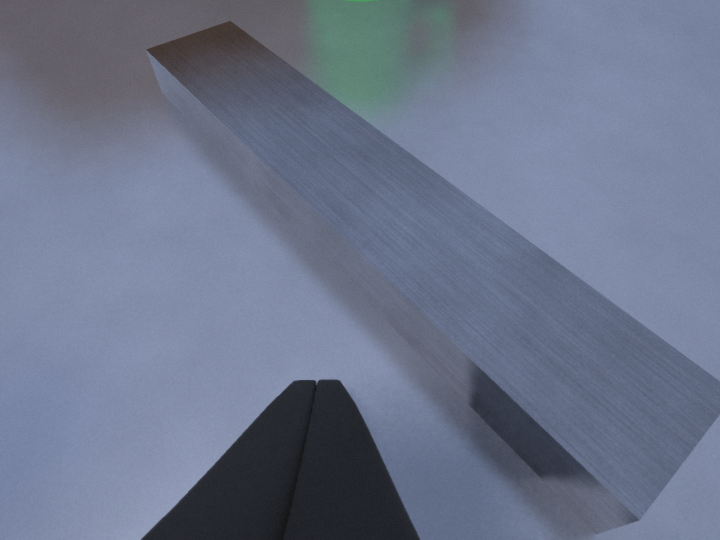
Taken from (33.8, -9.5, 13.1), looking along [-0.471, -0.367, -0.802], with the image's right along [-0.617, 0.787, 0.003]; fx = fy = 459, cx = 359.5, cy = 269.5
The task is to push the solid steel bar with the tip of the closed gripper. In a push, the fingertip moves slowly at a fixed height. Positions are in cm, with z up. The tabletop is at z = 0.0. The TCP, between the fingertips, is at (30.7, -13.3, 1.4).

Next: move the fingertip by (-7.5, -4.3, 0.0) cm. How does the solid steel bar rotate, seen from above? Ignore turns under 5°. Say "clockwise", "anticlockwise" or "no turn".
anticlockwise
